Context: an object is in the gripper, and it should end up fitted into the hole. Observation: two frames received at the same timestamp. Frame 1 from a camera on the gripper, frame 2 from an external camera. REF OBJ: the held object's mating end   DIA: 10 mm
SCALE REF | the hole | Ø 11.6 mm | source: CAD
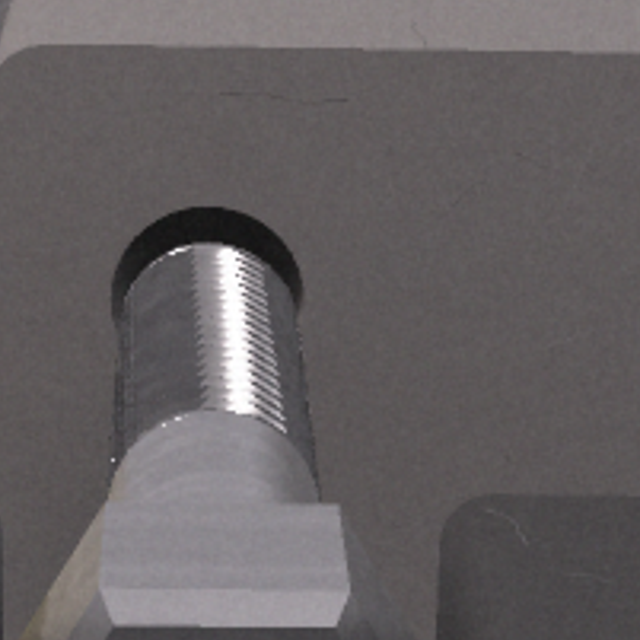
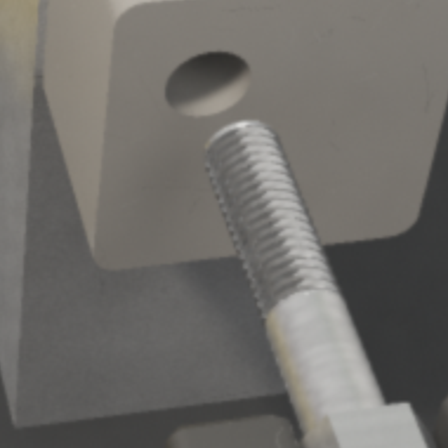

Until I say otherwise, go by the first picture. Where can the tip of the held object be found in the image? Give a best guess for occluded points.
(208,326)

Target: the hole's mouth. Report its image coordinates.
(207,299)

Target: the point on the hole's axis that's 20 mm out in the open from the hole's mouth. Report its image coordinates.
(208,411)

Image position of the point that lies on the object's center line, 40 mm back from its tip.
(216,608)

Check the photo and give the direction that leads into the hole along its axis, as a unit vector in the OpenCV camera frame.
[-0.01, -0.23, 0.97]

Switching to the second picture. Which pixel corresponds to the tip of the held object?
(240,147)

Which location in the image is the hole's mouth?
(207,84)

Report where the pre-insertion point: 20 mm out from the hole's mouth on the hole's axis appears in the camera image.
(248,193)

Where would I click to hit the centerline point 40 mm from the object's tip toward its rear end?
(334,393)

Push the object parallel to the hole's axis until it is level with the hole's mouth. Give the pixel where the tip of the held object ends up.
(210,66)

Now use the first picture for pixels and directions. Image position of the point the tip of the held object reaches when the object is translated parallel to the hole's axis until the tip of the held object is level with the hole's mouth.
(207,248)

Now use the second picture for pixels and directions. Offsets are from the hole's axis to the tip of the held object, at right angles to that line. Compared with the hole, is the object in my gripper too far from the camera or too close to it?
It's too close to the camera.

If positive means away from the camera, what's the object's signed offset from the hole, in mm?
-3.0 mm

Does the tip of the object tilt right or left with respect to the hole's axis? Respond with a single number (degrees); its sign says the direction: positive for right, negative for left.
-1

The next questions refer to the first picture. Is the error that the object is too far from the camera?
No

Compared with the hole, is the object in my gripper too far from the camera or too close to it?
It's too close to the camera.
